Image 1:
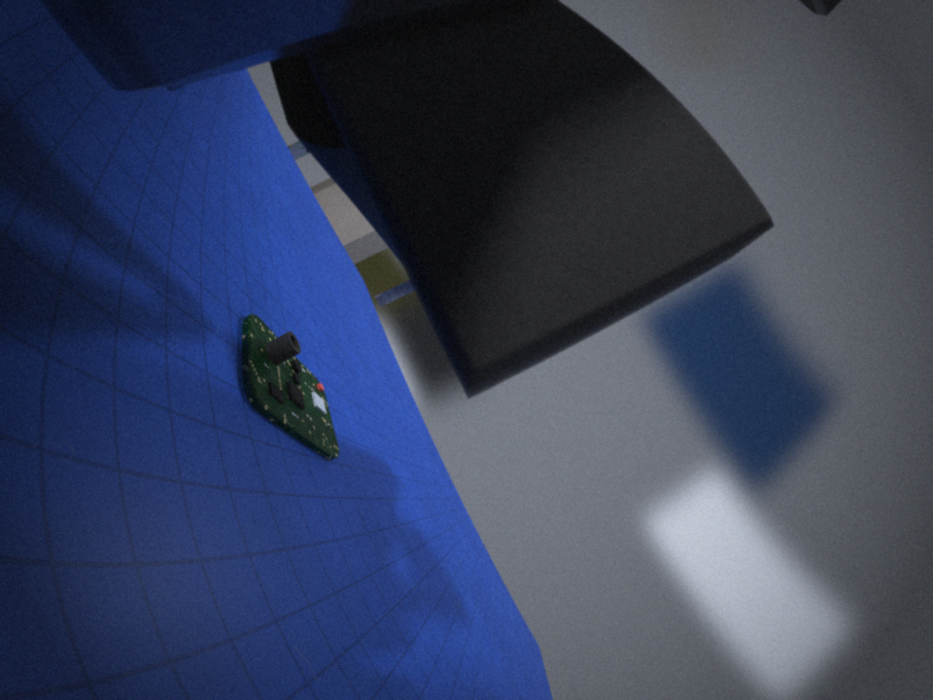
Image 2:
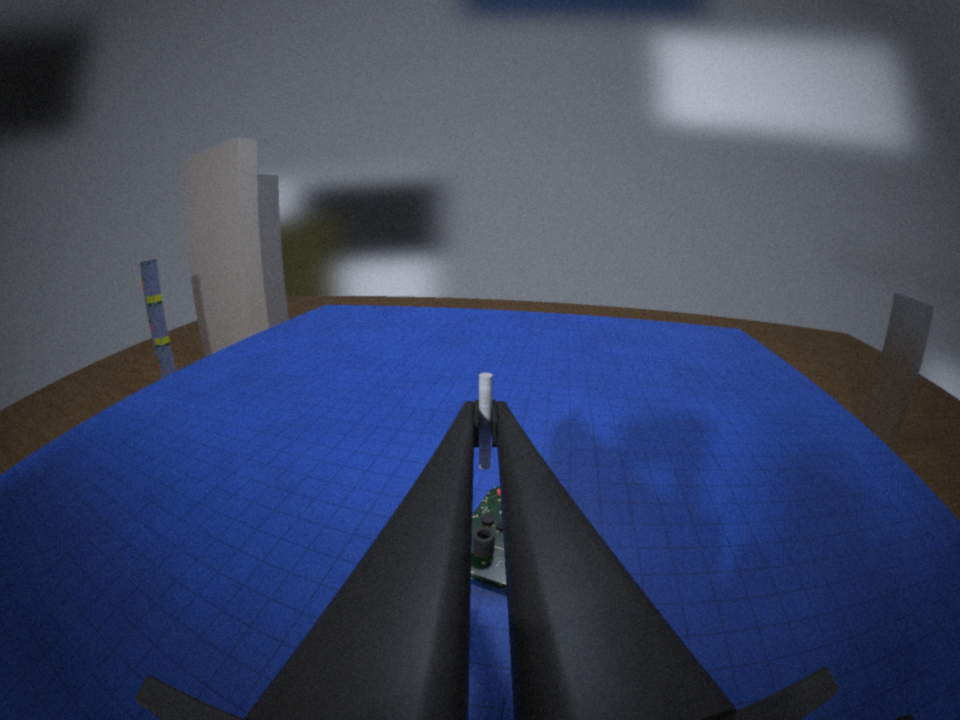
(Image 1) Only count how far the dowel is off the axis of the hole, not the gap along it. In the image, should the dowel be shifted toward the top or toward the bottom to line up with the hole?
Toward the top
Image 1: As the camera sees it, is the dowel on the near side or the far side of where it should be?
the far side
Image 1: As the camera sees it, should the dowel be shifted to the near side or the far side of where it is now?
the near side
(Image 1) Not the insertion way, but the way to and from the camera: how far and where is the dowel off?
1.6 mm too far from the camera
